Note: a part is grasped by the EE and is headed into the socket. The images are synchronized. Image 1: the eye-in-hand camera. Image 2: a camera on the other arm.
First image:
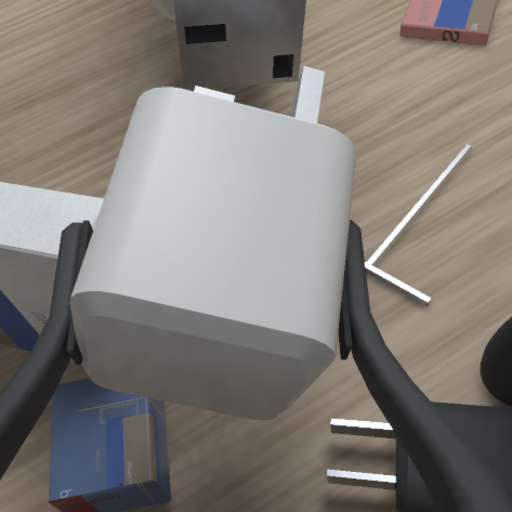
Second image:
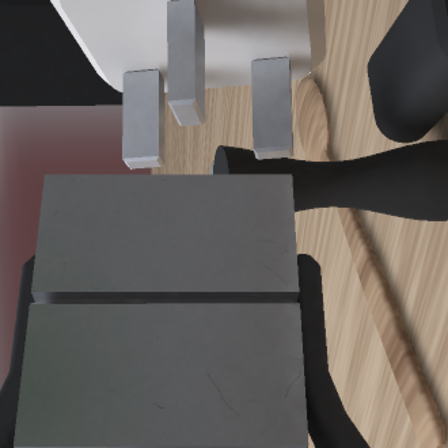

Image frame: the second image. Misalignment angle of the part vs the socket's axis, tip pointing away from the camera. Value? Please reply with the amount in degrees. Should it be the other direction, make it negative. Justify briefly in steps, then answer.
Tip at (196, 136)
20 mm back along its center line: (195, 18)
If it were straight, that would be at (197, 42)
The difference has a component of 27.5 px towards the camera
At about 4.83 px/mm, that's 27.5 / 4.83 = 5.7 mm
Its back end leans asin(5.7 / 20) = 17° that way, so its tip points away from the camera
So: 17

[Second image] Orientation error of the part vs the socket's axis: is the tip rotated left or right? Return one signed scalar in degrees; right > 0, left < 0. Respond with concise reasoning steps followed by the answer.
Tip at (196, 136)
20 mm back along its center line: (195, 18)
If it were straight, that would be at (197, 42)
The difference has a component of 2.4 px left
At about 6.15 px/mm, that's 2.4 / 6.15 = 0.4 mm
Its back end leans asin(0.4 / 20) = 1° that way, so its tip points right
So: 1

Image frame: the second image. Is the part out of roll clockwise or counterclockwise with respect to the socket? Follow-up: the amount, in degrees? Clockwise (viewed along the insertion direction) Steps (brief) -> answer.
Across its tip, its midline runs from (108, 143) to (288, 129)
Matched to the socket, that would run from (105, 137) to (288, 136)
So it's rolled about 10° clockwise
So: Clockwise, 10°
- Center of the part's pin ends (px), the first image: (250, 105)
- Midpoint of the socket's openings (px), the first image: (241, 31)
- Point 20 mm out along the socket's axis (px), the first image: (253, 102)
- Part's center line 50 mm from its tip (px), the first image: (201, 332)
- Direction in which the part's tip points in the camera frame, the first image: [0.16, -0.86, 0.48]
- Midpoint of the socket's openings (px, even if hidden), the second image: (173, 232)
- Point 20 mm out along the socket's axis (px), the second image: (175, 124)
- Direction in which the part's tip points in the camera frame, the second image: [0.01, 0.98, -0.18]
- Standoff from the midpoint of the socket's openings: 17.5 mm
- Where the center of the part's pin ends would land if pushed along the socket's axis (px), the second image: (196, 231)
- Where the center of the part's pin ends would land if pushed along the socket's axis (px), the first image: (240, 43)

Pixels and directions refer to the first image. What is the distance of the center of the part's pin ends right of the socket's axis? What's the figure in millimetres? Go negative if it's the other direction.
-0.6

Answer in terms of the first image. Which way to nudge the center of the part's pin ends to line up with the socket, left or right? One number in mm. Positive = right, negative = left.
0.6

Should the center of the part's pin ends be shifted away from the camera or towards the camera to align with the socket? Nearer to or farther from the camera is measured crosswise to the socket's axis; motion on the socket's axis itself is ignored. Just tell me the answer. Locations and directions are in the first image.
Towards
